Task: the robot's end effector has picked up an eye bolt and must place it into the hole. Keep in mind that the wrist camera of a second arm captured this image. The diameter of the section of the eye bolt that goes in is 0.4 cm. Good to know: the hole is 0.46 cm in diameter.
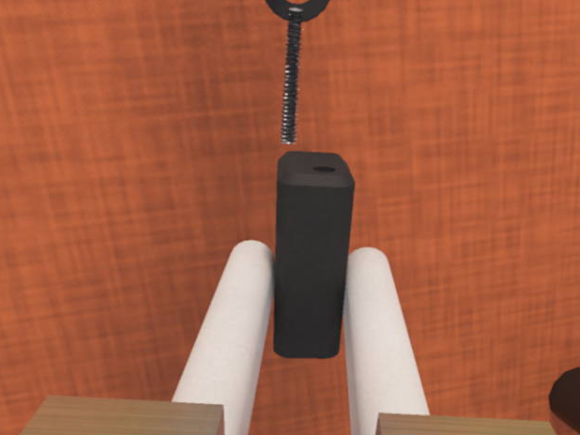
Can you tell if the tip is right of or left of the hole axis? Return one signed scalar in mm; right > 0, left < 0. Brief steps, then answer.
Tip at [287, 143], hole at [324, 169]
Gap along the axis ≈ 0.7 mm
Pushed straight in, it lands at [287, 146]
Its miss has a component of 37.3 px left
Scale that way ≈ 4.63 px/mm
Offset = 37.3 / 4.63 = 8.1 mm
Final answer: -8.1
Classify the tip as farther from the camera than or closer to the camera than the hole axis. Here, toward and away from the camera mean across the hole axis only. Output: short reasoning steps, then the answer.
Tip at [287, 143], hole at [324, 169]
Gap along the axis ≈ 0.7 mm
Pushed straight in, it lands at [287, 146]
Its miss has a component of 20.8 px farther from the camera
Scale that way ≈ 1.04 px/mm
Offset = 20.8 / 1.04 = 20.0 mm
Final answer: farther
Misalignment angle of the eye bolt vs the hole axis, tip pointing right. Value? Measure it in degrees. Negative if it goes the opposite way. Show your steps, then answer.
Tip at [287, 143]
20 mm back along its center line: [293, 47]
If it were straight, that would be at [290, 47]
The difference has a component of 2.5 px right
At about 4.68 px/mm, that's 2.5 / 4.68 = 0.5 mm
Its rear end leans asin(0.5 / 20) = 1° that way, so its tip points left
Final answer: -1
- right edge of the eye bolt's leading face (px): [296, 143]
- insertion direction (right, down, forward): [-0.06, 0.88, 0.47]
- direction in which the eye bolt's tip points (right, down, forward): [-0.09, 0.89, 0.45]
